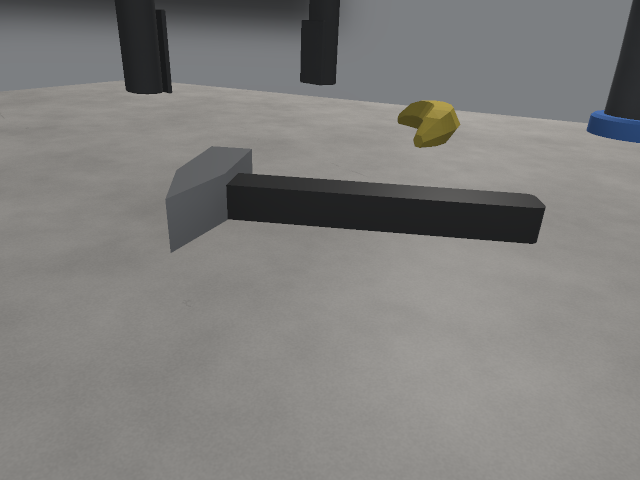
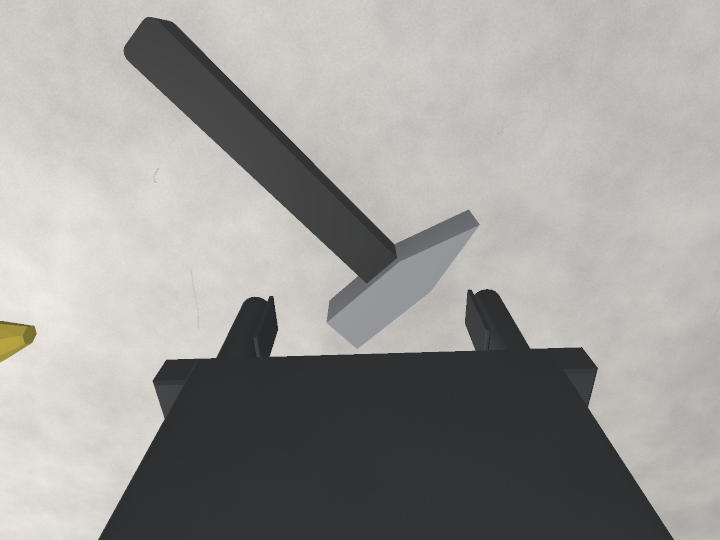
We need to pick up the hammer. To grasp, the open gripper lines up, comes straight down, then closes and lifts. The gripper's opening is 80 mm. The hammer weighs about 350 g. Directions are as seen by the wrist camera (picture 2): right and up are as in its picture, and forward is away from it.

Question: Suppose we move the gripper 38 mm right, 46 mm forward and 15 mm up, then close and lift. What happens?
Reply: A finger hits the hammer on the way in.

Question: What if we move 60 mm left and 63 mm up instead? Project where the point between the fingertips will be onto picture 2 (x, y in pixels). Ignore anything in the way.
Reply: (227, 161)

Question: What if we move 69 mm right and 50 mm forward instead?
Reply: (496, 301)

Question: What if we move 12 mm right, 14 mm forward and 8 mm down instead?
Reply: (396, 325)

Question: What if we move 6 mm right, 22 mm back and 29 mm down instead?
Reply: (388, 393)

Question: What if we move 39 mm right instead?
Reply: (462, 309)

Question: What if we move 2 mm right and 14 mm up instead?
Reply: (376, 276)

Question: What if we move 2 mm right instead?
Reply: (375, 309)
